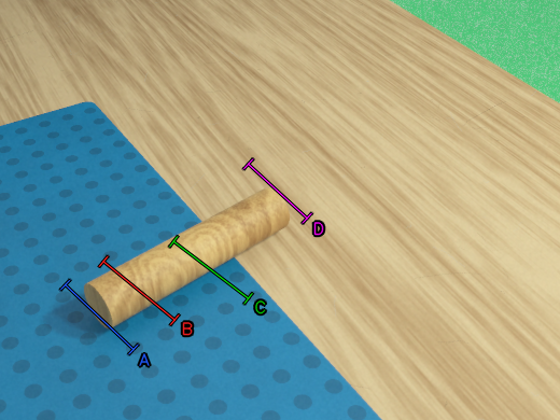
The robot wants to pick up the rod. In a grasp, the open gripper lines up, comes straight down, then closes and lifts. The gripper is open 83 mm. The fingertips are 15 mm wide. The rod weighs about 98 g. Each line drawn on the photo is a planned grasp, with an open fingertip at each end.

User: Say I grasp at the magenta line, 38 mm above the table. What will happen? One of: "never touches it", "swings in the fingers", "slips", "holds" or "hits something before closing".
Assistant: never touches it
